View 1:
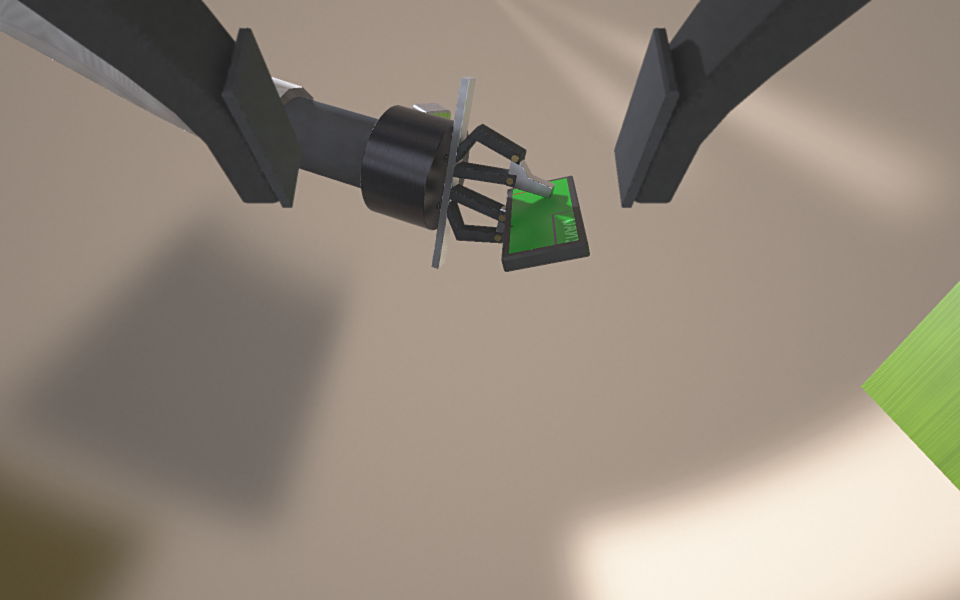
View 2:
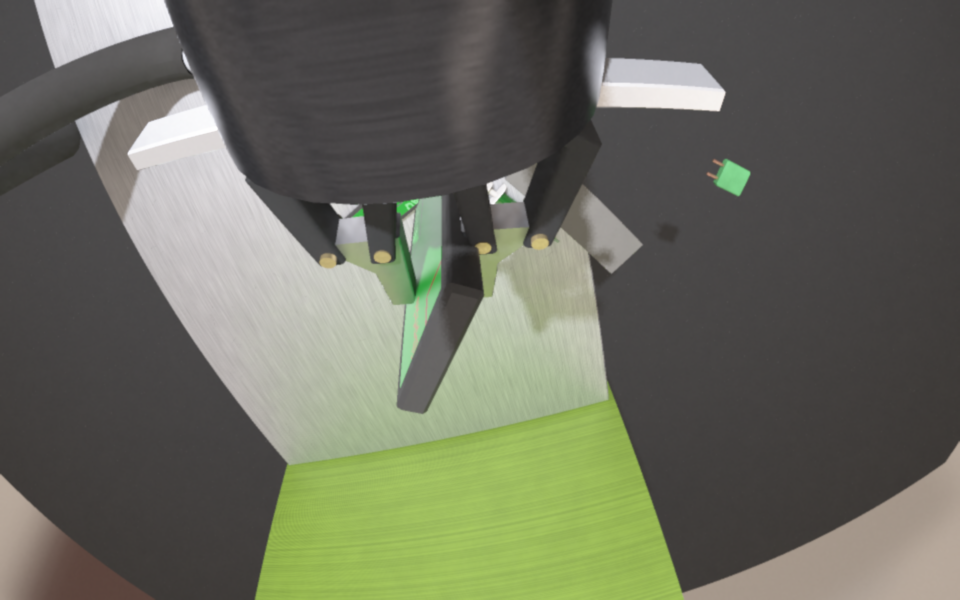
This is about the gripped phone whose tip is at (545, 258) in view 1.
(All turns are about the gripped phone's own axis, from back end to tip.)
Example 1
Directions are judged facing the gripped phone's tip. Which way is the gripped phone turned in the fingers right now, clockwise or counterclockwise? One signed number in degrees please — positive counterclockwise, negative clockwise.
24
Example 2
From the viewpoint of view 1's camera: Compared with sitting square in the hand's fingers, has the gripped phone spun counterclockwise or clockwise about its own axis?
counterclockwise
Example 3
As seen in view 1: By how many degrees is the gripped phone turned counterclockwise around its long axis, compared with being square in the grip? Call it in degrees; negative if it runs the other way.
24
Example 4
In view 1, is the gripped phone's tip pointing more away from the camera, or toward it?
toward
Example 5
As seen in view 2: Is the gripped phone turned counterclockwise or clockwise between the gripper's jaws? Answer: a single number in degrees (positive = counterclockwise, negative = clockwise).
-24
